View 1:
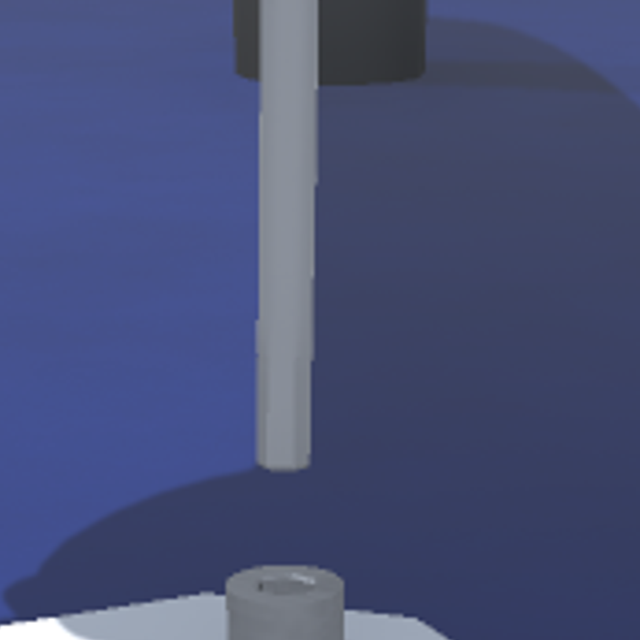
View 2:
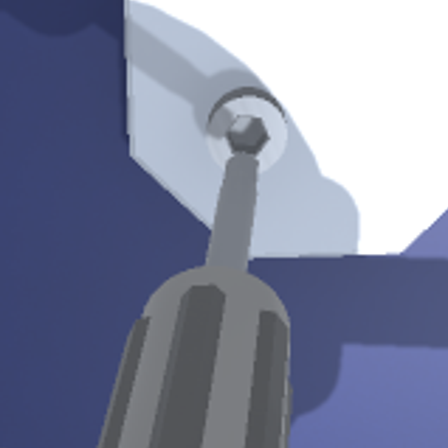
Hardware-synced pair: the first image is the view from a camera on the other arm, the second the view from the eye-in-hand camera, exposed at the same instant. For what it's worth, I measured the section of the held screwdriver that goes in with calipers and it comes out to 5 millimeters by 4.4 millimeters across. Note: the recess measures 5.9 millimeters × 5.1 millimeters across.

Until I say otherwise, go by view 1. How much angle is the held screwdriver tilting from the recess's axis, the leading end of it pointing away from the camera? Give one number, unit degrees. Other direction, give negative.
-7
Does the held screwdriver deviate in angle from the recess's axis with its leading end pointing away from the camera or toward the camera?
toward
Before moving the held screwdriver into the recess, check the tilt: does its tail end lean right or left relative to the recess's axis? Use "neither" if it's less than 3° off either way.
neither
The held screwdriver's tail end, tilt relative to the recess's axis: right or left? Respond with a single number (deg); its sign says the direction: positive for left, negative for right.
-1
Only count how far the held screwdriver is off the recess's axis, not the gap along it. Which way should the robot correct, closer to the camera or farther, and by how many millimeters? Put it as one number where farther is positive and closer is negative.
-2 mm
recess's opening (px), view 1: [285, 584]
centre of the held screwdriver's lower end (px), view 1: [283, 467]
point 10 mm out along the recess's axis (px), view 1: [284, 479]
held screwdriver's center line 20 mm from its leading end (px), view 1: [286, 236]
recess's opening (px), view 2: [246, 136]
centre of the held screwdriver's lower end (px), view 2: [242, 167]
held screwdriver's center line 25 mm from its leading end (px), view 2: [230, 237]
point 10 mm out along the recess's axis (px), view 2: [248, 152]
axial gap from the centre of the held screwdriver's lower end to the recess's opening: 11 mm
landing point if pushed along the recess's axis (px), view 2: [241, 150]
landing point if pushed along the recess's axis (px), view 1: [283, 577]
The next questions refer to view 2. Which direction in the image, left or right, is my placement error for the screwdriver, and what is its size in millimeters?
Left, 1 mm
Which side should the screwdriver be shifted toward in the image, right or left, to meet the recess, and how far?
Right, 1 mm
